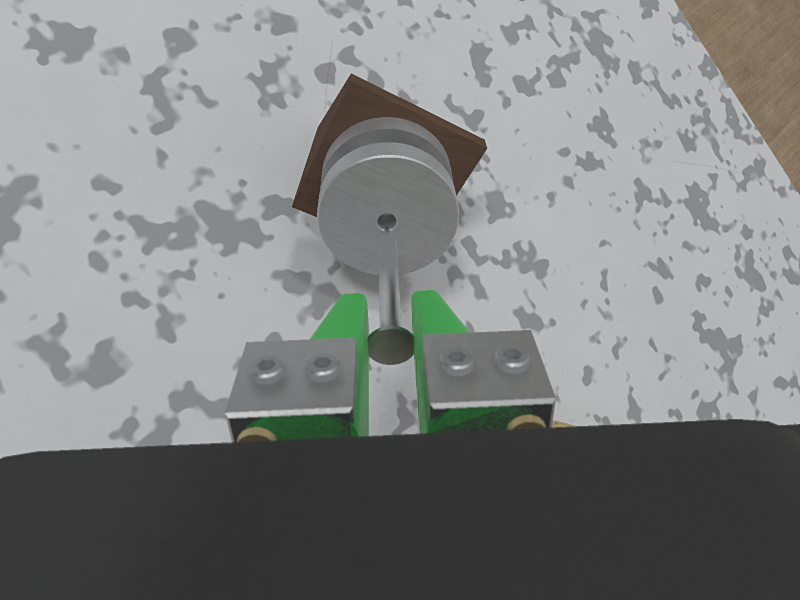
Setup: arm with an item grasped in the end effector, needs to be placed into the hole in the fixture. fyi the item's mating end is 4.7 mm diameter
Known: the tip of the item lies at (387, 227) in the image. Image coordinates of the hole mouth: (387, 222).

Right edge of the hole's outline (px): (396, 222)
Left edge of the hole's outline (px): (377, 222)
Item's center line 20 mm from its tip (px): (388, 275)
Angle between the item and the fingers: 8°
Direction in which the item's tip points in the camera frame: [-0.04, -0.65, 0.76]
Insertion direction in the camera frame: [-0.04, -0.65, 0.76]
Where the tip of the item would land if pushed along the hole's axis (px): (386, 222)
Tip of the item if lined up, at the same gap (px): (387, 227)
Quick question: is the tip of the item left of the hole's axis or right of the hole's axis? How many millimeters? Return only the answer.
0.0 mm
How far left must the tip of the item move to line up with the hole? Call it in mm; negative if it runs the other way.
0.0
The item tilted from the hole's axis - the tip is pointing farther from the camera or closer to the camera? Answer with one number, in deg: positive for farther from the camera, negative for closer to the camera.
0
